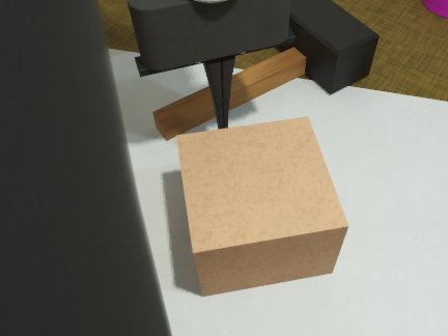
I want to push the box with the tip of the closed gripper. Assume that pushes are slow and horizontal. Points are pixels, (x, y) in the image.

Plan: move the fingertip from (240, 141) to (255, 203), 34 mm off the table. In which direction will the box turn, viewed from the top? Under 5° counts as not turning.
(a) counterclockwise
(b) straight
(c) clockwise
b
